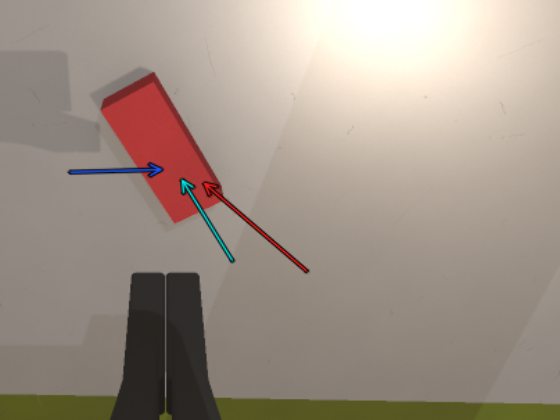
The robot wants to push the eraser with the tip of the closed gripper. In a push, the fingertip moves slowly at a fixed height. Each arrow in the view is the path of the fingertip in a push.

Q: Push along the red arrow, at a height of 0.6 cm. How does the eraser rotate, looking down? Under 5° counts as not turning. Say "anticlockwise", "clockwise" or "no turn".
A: no turn
